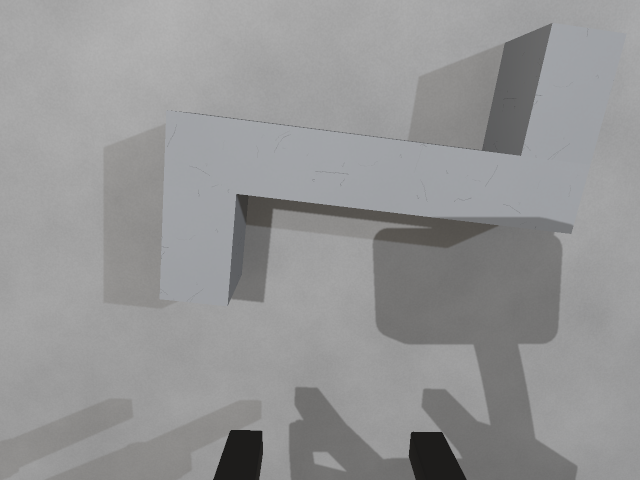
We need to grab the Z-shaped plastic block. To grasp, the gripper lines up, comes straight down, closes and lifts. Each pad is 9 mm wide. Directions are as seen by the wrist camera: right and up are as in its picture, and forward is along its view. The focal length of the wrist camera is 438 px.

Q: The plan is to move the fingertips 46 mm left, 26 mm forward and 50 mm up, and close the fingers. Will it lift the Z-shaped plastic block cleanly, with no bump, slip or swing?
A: Yes

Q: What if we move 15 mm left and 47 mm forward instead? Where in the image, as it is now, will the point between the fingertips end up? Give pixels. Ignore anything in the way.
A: [293, 389]

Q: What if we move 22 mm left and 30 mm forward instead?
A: [273, 405]
